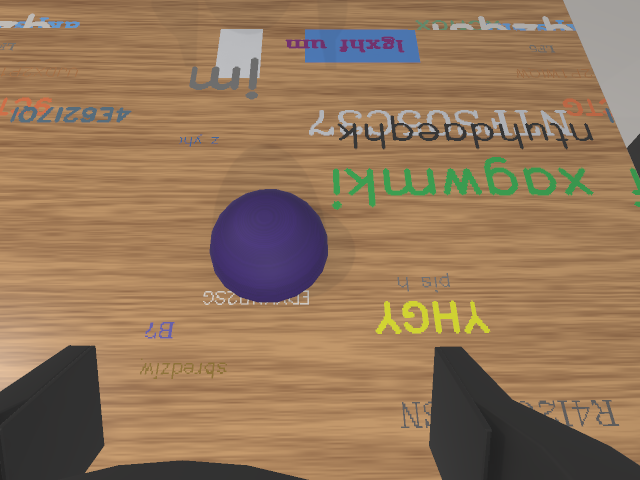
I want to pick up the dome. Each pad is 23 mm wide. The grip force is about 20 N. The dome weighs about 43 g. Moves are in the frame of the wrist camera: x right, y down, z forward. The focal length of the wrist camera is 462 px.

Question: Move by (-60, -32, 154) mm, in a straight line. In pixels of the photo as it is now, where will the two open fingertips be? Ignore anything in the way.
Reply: (125, 243) and (254, 243)

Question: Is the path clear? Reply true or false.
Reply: false

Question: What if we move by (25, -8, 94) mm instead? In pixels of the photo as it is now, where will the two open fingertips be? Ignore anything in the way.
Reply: (267, 301) and (437, 302)
